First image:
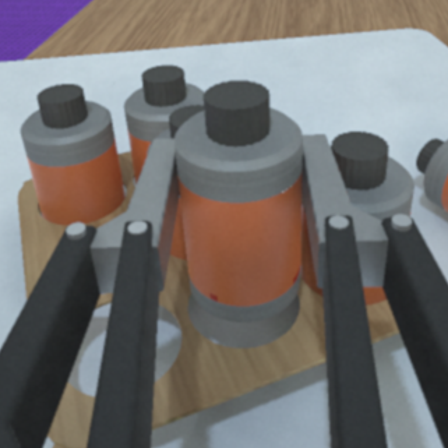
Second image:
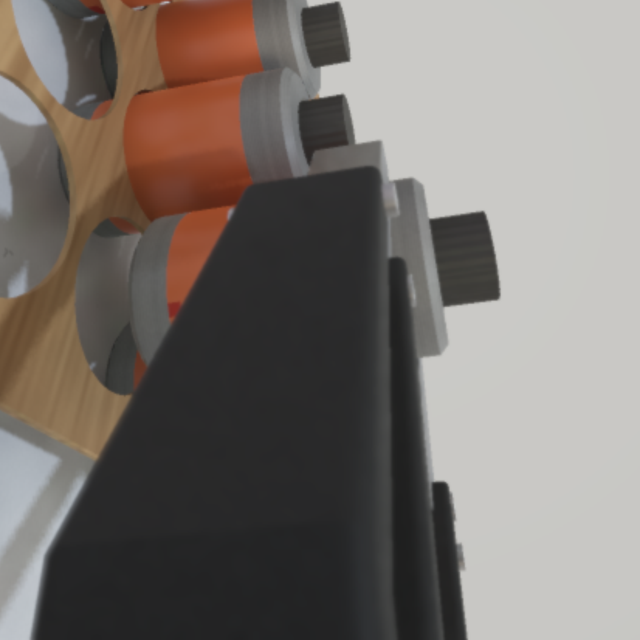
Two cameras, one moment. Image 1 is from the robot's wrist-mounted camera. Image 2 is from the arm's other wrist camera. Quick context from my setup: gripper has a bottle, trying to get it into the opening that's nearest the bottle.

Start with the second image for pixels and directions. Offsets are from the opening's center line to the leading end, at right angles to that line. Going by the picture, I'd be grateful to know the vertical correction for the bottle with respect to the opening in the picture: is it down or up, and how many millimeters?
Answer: Up, 0.8 mm
